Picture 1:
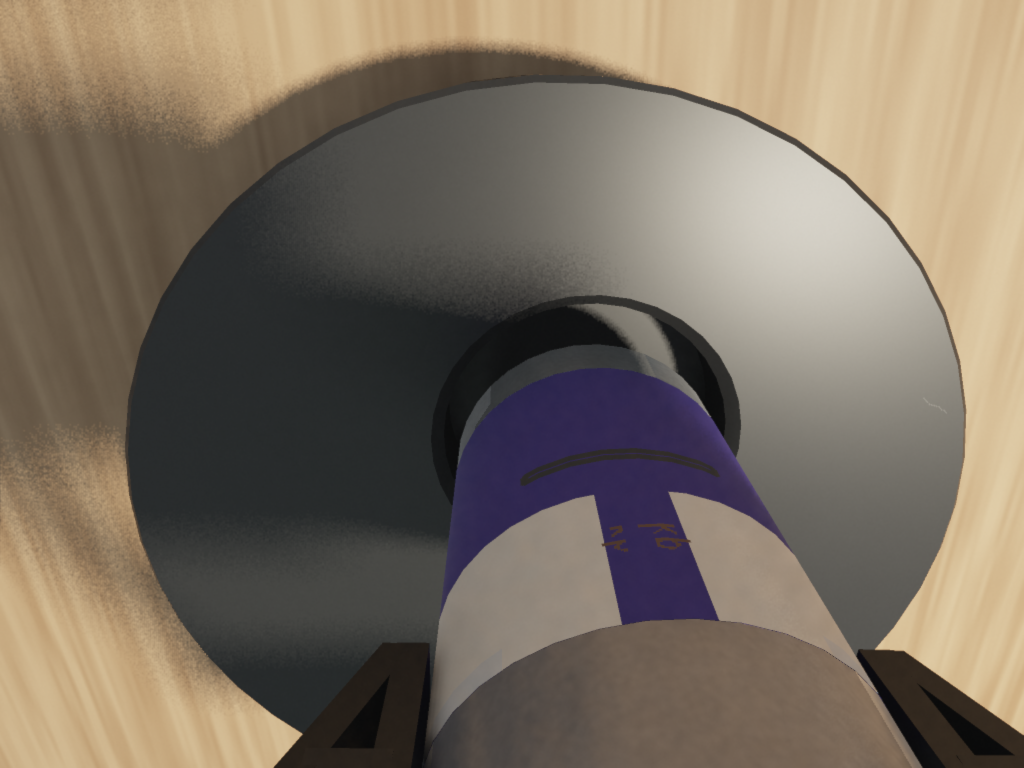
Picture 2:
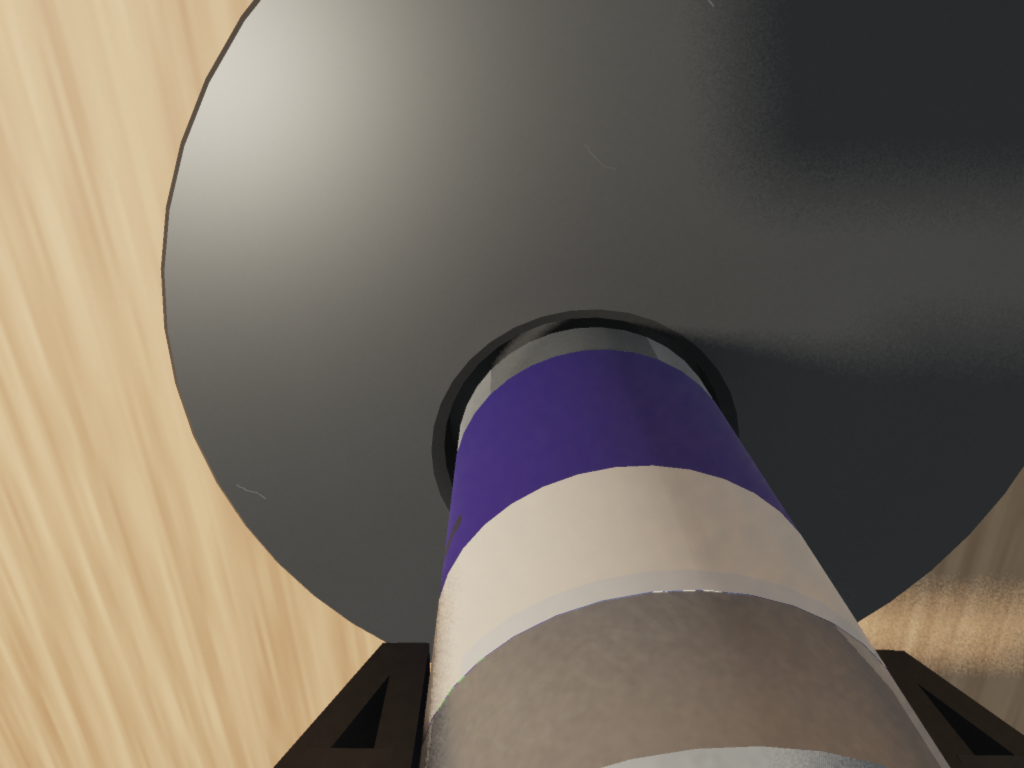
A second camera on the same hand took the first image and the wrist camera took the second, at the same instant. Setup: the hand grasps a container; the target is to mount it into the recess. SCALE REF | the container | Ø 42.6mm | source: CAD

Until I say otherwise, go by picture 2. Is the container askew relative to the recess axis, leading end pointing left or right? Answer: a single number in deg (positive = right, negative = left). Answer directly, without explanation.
-0.1
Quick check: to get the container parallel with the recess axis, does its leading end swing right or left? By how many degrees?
Right, 0.1°
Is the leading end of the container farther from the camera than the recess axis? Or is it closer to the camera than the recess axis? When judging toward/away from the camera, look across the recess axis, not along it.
Closer
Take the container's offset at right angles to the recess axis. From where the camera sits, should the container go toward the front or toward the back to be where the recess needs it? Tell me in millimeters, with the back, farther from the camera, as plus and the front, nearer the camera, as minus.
+2.5 mm
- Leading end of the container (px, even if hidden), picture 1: [584, 457]
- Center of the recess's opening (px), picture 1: [585, 444]
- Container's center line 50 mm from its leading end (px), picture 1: [637, 705]
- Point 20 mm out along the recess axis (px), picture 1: [601, 513]
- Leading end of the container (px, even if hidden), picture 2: [586, 443]
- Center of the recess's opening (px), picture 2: [585, 455]
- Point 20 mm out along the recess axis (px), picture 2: [600, 526]
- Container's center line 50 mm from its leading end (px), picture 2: [640, 685]
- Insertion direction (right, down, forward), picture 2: [-0.01, -0.41, 0.91]
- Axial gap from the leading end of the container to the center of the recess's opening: 0.2 mm
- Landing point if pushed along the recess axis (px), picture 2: [586, 442]
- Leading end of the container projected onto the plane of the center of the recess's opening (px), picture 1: [584, 457]
